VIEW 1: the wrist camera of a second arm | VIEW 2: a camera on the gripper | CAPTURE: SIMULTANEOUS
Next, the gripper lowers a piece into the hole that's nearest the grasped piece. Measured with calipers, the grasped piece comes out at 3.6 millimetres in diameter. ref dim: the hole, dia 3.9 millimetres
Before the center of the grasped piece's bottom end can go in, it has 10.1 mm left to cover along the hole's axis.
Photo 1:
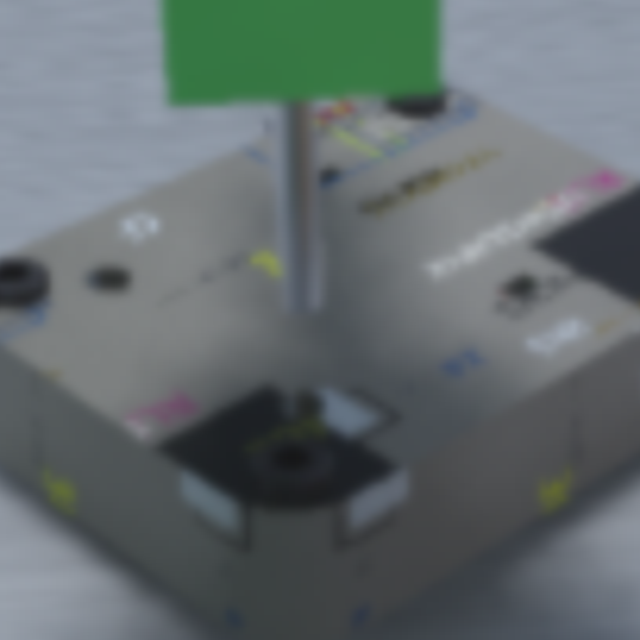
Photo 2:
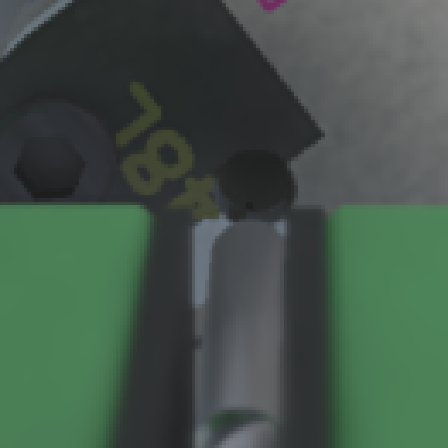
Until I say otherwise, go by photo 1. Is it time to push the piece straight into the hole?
Yes. It's lined up and straight, so push it straight in.
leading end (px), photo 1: (301, 304)
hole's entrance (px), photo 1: (304, 404)
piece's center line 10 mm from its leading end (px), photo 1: (297, 200)
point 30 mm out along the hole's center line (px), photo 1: (293, 92)
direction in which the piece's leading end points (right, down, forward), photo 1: [-0.05, 0.84, 0.53]
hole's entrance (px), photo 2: (254, 190)
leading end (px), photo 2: (250, 256)
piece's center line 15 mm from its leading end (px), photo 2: (244, 377)
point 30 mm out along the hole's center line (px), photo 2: (240, 423)
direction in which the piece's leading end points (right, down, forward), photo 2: [0.00, -0.13, 0.99]
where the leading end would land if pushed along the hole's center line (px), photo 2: (254, 191)
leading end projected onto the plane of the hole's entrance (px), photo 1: (304, 404)

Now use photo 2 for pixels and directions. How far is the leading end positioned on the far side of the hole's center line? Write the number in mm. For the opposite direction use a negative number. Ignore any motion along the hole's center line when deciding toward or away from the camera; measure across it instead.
0
